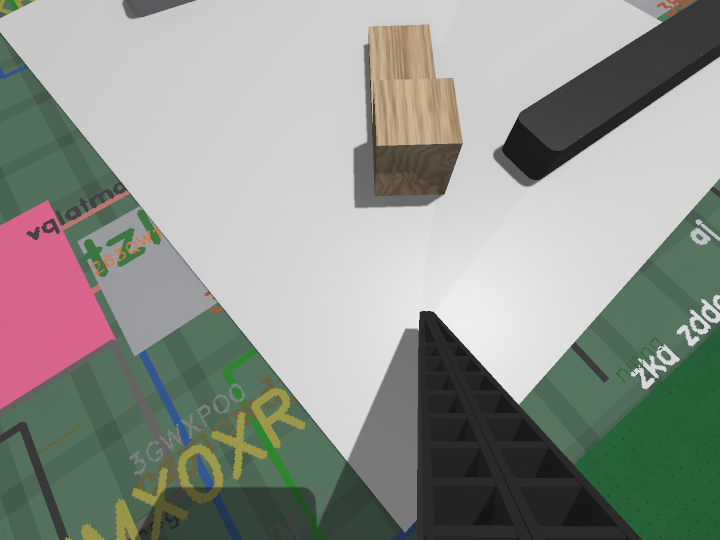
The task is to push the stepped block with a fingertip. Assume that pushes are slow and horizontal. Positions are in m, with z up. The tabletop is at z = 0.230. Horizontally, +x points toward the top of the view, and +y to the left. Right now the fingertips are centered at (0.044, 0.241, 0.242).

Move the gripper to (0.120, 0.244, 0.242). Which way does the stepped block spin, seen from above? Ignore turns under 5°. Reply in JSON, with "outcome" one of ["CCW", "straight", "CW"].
{"outcome": "straight"}

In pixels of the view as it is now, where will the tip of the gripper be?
(410, 162)

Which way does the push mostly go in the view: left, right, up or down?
up

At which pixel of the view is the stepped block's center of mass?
(407, 116)

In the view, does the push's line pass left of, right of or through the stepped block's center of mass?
Through it

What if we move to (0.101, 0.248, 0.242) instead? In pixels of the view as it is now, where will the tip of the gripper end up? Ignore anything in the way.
(401, 197)

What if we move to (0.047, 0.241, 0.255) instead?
(430, 308)
